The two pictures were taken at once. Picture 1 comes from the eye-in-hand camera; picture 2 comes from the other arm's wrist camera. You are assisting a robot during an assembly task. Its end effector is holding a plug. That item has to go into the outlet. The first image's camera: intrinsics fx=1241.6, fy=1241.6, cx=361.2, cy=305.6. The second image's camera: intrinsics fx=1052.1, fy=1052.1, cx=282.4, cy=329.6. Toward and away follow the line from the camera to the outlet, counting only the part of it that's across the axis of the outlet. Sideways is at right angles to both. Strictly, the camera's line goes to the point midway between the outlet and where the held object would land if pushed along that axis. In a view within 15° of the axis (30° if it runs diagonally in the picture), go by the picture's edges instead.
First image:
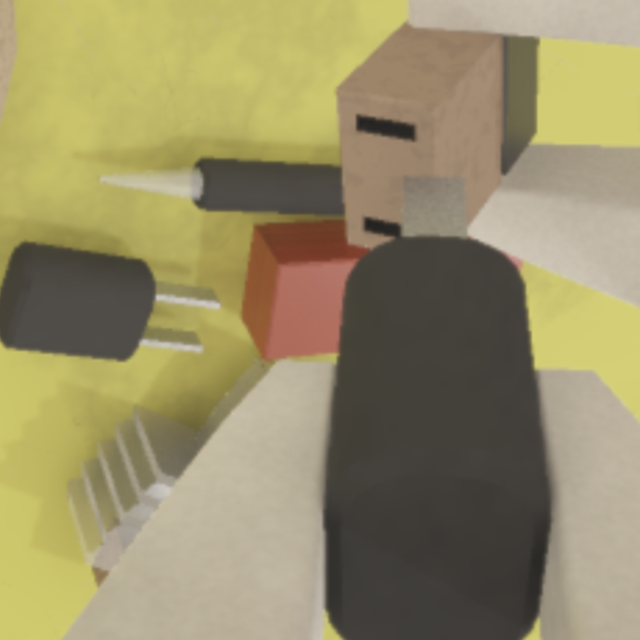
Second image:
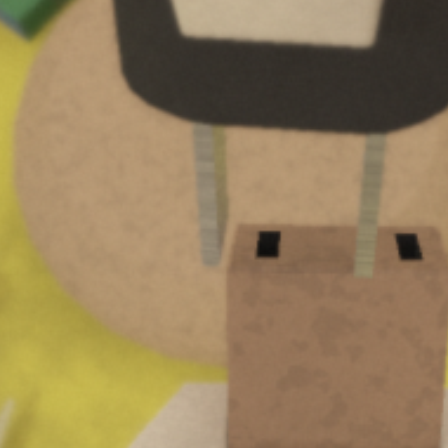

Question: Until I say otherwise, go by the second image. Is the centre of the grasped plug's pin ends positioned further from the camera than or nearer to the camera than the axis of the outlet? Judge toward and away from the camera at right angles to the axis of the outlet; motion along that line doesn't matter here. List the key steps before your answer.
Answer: The second image: tip at [289, 248], outlet at [338, 245]
The first image: tip at [431, 232], outlet at [388, 180]
Let g be the gap along the axis, d the offset away from the second image's camera, and s the offset to the right in the second image
s ≈ -4.3 mm
In the second image it looks -0.4 mm out along the axis: 0.94 g + 0.35 d + 0.01 s = -0.4
In the first image it looks 7.1 mm across the axis (right is positive): -0.81 d - 0.59 s = 7.1
Solving: g = 1.7 mm, d = -5.6 mm
So: Nearer
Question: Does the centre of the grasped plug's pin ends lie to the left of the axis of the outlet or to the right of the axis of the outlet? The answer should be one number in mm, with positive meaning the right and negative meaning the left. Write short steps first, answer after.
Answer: Tip at [289, 248], outlet at [338, 245]
Gap along the axis ≈ 1.8 mm
Pushed straight in, it lands at [289, 268]
Its miss has a component of 48.3 px to the left
Scale that way ≈ 11.33 px/mm
Offset = 48.3 / 11.33 = 4.3 mm
So: -4.3
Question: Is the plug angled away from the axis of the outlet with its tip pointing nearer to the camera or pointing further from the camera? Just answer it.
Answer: Further
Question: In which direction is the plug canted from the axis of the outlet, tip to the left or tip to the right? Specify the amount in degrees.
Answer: Left, 1°
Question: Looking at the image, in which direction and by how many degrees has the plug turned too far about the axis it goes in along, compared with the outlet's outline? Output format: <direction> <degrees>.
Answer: clockwise 4
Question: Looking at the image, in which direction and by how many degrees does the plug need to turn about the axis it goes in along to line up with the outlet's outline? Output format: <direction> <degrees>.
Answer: counterclockwise 4
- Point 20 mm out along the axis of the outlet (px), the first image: [301, 280]
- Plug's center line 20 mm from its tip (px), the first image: [432, 347]
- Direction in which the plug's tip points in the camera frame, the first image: [0.04, -0.59, 0.81]
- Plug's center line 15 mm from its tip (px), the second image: [292, 103]
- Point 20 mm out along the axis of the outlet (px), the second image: [345, 18]
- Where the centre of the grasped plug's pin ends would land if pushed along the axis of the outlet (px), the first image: [438, 224]
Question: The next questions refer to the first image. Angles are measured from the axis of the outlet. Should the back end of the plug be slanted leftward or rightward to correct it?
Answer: It should be slanted leftward.
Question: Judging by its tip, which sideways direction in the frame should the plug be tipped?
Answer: Right
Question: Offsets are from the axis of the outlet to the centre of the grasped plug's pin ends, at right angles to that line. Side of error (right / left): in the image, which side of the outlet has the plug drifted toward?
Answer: Right
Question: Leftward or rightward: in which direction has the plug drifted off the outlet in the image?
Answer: Rightward
